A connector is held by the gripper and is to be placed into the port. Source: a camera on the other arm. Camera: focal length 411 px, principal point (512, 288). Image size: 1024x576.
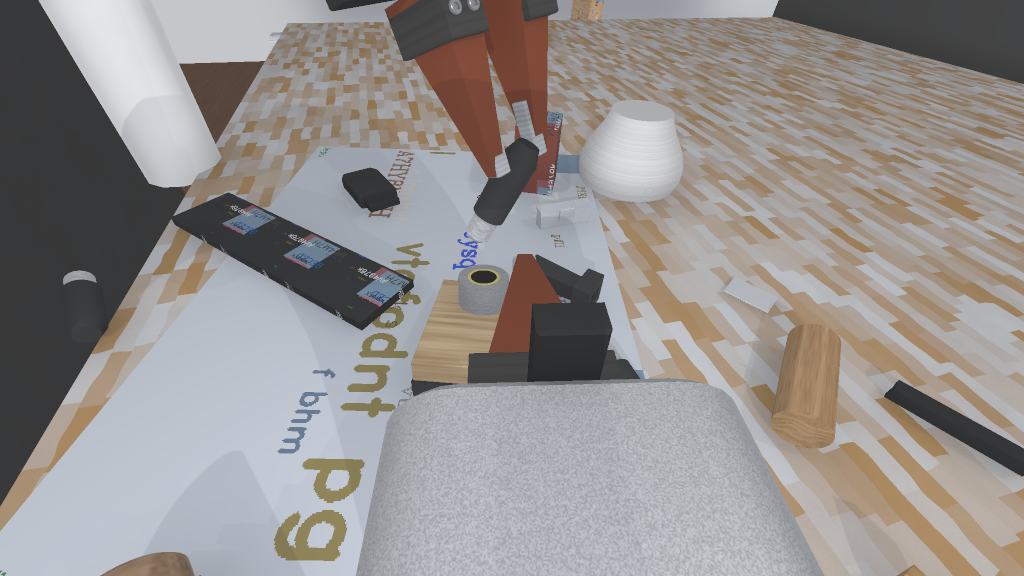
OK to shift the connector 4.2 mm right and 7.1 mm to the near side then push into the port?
No. Swing the connector's tail end 26° left and 7° to the far side, pivoting on its leading end. Then make that move, and push it straight in.
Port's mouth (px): (483, 276)
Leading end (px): (475, 237)
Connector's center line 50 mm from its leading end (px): (526, 149)
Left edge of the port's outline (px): (470, 276)
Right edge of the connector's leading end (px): (483, 240)
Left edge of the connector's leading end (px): (467, 233)
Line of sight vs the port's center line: 59°
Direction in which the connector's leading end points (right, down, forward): [-0.48, 0.69, 0.53]
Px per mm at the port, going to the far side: 1.0
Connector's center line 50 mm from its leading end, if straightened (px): (475, 132)
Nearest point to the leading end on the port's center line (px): (484, 243)
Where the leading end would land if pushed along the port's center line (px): (475, 269)
